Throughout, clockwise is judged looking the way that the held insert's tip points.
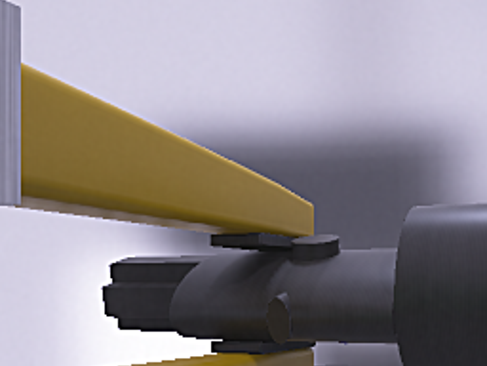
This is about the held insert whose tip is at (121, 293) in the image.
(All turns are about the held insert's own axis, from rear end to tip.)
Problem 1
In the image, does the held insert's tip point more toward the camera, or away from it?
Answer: Away

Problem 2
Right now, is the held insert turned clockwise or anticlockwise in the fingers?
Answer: Anticlockwise
